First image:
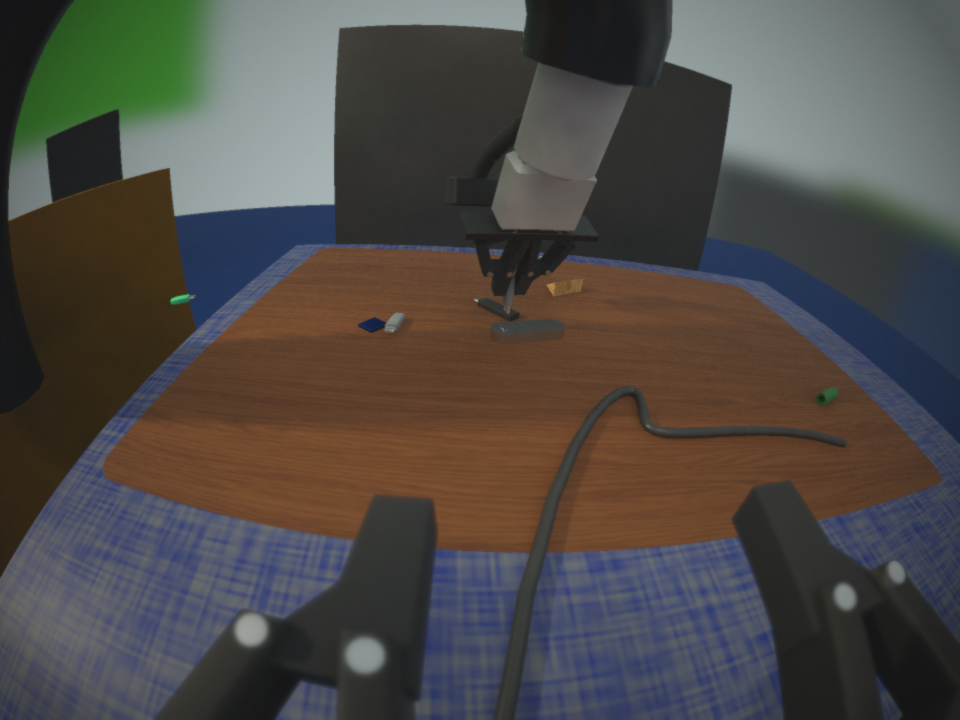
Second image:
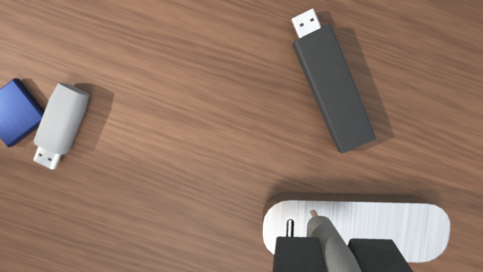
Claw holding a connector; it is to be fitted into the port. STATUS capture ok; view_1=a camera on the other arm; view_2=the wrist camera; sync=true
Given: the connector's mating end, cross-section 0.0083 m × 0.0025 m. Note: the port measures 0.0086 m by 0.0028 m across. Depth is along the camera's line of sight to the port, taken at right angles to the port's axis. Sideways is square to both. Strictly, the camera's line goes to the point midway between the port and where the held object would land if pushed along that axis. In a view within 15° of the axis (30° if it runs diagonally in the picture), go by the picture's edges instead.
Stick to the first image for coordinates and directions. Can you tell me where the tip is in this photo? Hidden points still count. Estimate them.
(506, 311)
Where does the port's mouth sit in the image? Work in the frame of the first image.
(503, 328)
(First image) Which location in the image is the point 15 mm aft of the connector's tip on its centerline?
(508, 294)
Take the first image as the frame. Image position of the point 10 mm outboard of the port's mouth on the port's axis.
(504, 317)
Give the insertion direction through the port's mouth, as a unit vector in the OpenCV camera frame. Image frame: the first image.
[-0.08, 0.86, 0.50]
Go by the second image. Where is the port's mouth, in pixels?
(290, 230)
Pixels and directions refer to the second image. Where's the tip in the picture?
(312, 222)
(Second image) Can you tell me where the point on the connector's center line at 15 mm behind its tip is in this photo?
(326, 250)
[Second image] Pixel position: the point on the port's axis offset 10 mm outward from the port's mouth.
(294, 246)
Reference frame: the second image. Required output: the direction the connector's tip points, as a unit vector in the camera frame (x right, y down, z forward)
[0.02, -0.15, 0.99]
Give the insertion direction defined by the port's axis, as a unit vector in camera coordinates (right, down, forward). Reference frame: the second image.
[0.02, -0.15, 0.99]
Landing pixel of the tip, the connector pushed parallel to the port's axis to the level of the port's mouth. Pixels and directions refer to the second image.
(304, 207)
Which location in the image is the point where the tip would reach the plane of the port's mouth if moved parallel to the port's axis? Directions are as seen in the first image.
(505, 323)
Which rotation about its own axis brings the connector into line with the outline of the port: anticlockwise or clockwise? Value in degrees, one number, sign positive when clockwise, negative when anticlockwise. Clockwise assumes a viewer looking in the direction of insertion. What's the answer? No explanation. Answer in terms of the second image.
0
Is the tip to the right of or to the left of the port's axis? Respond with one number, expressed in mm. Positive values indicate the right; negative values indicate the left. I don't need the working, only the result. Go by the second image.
7.7
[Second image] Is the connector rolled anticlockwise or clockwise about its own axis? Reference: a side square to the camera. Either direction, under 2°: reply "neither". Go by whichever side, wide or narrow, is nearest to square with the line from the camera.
clockwise
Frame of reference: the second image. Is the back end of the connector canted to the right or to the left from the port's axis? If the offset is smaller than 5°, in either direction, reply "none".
none
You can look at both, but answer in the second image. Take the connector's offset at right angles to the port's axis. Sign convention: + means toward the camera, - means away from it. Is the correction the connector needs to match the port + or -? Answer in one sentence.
The correction is -.
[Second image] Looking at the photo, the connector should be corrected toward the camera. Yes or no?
No
